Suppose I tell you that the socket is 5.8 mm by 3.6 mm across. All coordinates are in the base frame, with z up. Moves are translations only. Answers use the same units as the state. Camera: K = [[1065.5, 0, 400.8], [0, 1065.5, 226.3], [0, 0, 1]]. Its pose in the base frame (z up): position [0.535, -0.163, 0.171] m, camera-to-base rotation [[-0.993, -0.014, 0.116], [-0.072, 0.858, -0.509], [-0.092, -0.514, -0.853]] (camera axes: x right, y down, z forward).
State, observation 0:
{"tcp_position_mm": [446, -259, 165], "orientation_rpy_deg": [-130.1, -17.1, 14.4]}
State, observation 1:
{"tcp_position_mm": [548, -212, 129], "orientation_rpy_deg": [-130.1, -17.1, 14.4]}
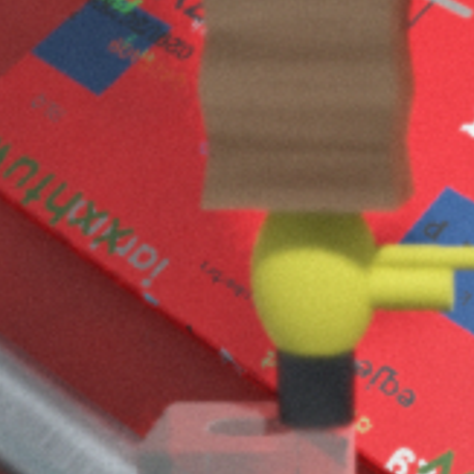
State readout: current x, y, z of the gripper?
[548, -212, 129]
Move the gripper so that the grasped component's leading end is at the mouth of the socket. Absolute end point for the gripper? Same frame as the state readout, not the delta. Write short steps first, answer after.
Now at [548, -212, 129]
Move by [4, 1, 0]
x: 548 + 4 = 552
y: -212 + 1 = -211
z: 129 + 0 = 129
Answer: [552, -211, 129]
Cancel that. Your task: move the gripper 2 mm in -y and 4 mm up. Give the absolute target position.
[548, -214, 133]
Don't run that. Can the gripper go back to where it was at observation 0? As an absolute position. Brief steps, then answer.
Now at [548, -212, 129]
Move by [-102, -47, 36]
x: 548 - 102 = 446
y: -212 - 47 = -259
z: 129 + 36 = 165
Answer: [446, -259, 165]
